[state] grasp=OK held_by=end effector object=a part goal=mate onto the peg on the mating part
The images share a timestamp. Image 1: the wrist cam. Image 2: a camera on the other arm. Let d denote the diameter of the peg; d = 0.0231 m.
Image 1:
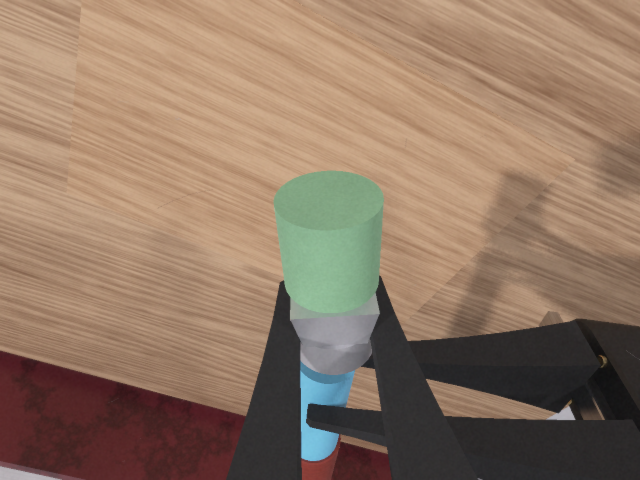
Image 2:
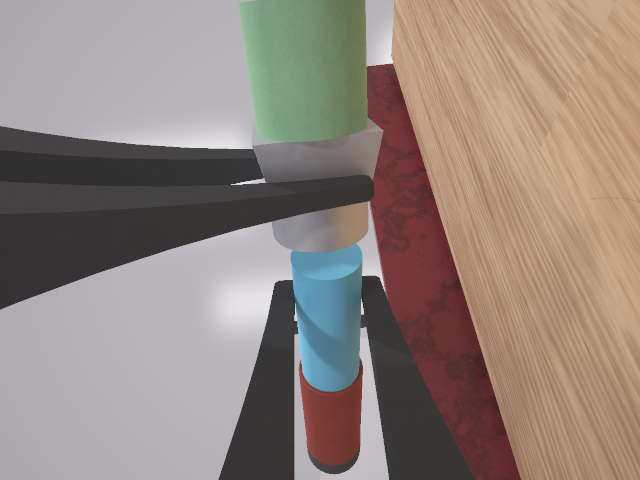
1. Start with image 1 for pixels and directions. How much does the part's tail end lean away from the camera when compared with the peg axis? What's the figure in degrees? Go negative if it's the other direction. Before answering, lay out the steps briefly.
If it were straight, the part would be seen about 40° from end-on
It's seen about 38° from end-on
Its tail end leans 40 - 38 = 2° towards the camera, so its leading end points away from the camera
So: -2
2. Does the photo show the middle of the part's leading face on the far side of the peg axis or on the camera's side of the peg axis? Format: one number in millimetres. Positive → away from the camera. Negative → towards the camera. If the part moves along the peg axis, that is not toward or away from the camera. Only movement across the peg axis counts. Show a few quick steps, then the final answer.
Image 1: leading end at [333, 340], peg at [326, 356]
Image 2: leading end at [320, 229], peg at [326, 255]
Let g be the gap along the axis, d the offset away from image 1's camera, and s the offset to the right in image 1
s ≈ 1.6 mm
In image 1 it looks 6.0 mm out along the axis: 0.61 g + 0.79 d - 0.01 s = 6.0
In image 2 it looks 8.0 mm out along the axis: 0.77 g - 0.04 d - 0.63 s = 8.0
Solving: g = 11.6 mm, d = -1.4 mm
So: -1.4
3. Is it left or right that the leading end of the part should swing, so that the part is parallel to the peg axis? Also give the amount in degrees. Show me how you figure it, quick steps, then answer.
Leading end at [333, 340]
50 mm back along its center line: [329, 226]
If it were straight, that would be at [355, 225]
The difference has a component of 24.7 px left
At about 3.58 px/mm, that's 24.7 / 3.58 = 6.9 mm
Its tail end leans asin(6.9 / 50) = 8° that way, so its leading end points right
So: Left, 8 degrees
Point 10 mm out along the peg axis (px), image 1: [329, 339]
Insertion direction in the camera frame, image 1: [-0.10, 0.79, 0.60]
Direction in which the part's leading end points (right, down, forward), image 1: [0.05, 0.78, 0.62]
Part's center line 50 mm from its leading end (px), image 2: [305, 44]
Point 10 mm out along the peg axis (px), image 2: [325, 230]
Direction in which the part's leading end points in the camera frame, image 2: [0.07, 0.87, 0.48]
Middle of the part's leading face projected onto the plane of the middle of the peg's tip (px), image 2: [322, 258]
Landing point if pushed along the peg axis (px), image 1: [330, 360]
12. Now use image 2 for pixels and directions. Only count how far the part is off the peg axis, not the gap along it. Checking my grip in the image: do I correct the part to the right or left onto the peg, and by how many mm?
Right, 1.4 mm
